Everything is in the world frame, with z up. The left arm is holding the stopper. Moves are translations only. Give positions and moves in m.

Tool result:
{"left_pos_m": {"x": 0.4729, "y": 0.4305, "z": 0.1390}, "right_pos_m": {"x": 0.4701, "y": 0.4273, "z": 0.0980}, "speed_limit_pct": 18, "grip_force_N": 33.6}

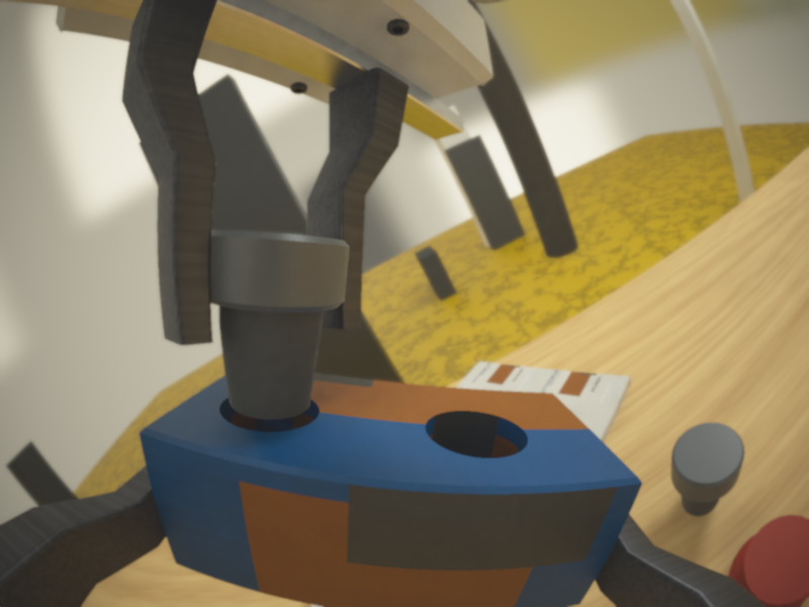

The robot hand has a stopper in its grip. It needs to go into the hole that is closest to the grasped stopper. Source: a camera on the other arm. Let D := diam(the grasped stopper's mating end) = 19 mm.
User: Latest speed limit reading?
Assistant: 18%

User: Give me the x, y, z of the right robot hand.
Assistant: {"x": 0.4701, "y": 0.4273, "z": 0.0980}
